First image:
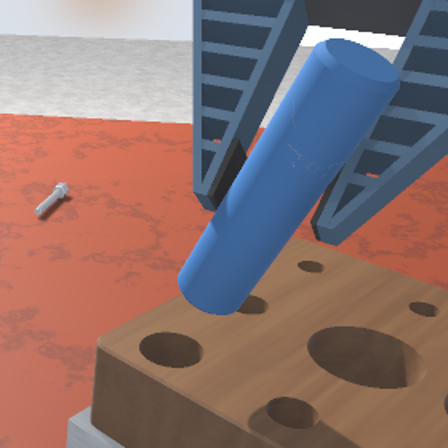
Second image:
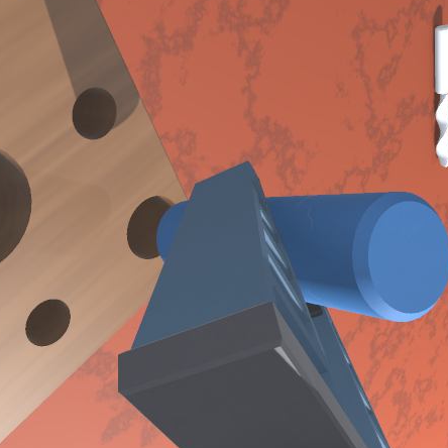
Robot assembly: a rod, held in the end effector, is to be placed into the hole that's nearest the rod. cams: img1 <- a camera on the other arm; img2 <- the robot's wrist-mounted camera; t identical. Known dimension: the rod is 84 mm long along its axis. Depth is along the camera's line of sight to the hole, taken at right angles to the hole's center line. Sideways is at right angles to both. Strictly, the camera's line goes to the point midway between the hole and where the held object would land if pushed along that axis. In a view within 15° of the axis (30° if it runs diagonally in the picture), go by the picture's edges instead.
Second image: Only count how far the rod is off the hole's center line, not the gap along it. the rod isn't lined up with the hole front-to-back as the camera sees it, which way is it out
forward, toward the camera
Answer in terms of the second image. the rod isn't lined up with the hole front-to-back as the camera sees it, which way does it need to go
back, away from the camera
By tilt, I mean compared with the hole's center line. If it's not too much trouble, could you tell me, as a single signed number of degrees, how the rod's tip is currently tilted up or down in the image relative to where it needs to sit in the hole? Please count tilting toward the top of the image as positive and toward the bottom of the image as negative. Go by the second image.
-9°
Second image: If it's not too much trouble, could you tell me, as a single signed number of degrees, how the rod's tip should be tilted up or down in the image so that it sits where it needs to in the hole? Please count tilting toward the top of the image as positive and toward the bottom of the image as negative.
+9°
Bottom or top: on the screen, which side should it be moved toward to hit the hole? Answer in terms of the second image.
bottom
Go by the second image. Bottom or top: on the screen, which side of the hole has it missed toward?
top
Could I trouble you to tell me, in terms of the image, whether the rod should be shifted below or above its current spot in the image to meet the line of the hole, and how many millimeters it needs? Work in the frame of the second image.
Below, 1.8 mm
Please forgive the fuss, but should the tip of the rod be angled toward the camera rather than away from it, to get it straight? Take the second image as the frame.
Yes
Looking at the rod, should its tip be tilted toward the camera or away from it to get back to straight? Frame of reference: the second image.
toward
